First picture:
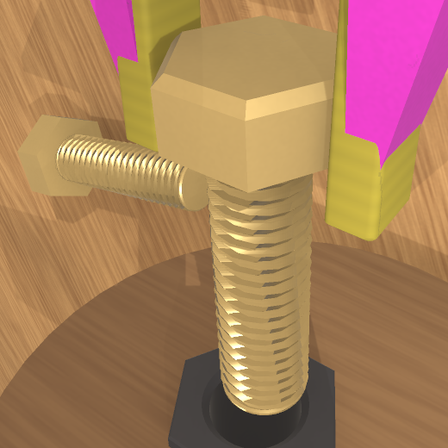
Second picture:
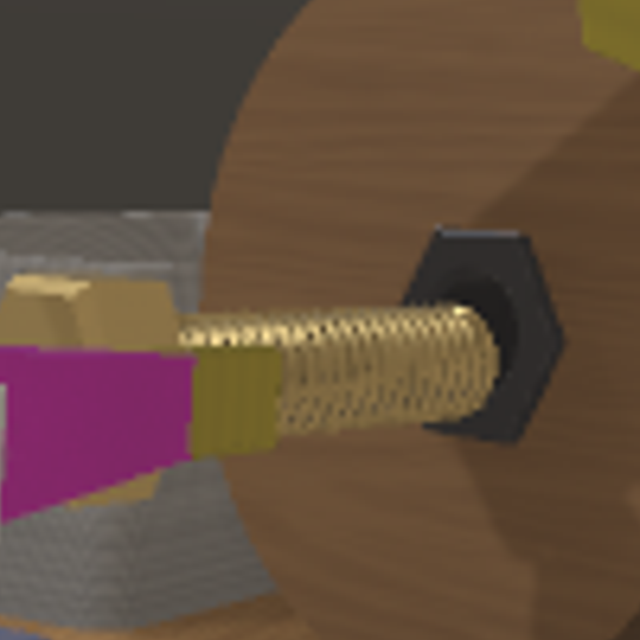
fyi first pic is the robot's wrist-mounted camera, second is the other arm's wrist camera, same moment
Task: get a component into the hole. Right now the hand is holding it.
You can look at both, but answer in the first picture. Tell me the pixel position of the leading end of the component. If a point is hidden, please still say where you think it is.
(264, 379)
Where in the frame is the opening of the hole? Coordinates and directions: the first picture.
(255, 401)
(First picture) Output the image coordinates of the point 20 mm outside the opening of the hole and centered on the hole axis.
(255, 324)
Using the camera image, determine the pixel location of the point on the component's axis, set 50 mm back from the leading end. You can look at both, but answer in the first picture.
(258, 152)
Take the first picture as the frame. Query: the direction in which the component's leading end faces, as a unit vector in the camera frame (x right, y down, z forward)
[0.02, 0.84, 0.54]
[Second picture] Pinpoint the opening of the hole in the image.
(468, 334)
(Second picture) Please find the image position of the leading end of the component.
(458, 361)
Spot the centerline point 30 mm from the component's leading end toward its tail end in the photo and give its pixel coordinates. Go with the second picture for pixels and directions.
(284, 372)
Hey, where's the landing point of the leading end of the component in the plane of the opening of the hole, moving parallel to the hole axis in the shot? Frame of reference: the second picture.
(469, 360)
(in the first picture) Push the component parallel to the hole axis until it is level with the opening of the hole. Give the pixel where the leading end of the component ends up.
(264, 386)
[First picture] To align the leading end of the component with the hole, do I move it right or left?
left
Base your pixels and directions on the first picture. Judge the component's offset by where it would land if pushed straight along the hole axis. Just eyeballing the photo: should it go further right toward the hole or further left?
It should go further left.
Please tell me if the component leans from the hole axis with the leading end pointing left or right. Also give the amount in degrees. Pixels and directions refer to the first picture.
right, 1 deg
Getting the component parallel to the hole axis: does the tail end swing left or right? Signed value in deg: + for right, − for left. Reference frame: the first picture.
1
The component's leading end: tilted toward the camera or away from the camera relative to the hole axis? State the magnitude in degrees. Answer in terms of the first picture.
away, 1 deg
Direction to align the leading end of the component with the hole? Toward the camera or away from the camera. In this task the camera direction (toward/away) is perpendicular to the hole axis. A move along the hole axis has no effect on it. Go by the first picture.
toward
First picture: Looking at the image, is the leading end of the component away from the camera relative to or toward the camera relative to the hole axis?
away
